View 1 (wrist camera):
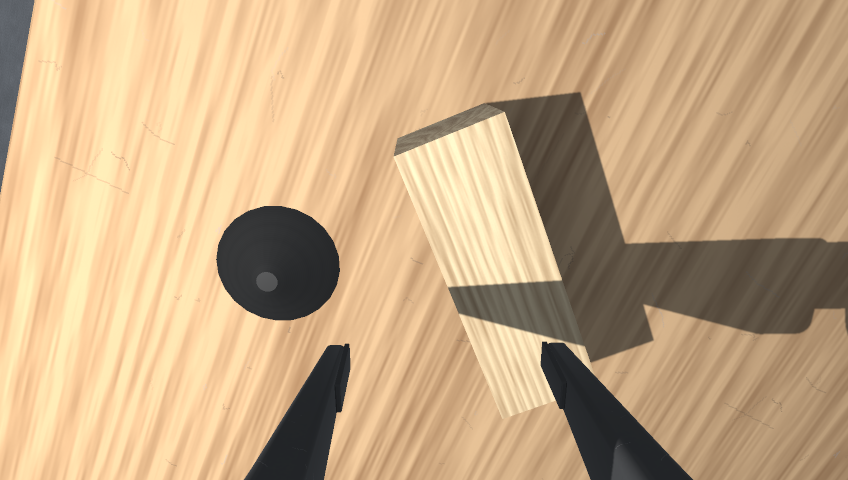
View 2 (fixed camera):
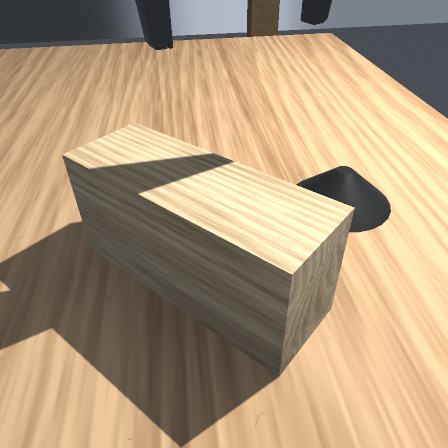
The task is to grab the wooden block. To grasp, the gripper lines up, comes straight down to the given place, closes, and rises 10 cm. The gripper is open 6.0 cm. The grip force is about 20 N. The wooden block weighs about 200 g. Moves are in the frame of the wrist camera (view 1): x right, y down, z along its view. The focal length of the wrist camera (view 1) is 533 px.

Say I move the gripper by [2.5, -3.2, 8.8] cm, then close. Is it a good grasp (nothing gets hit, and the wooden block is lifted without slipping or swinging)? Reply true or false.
true

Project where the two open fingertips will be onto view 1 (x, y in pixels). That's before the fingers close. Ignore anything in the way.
[428, 248] and [553, 247]

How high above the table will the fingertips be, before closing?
1.9 cm

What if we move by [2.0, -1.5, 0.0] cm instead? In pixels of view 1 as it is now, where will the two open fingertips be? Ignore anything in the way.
[414, 309] and [604, 307]

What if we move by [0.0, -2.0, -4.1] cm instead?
[325, 310] and [579, 307]
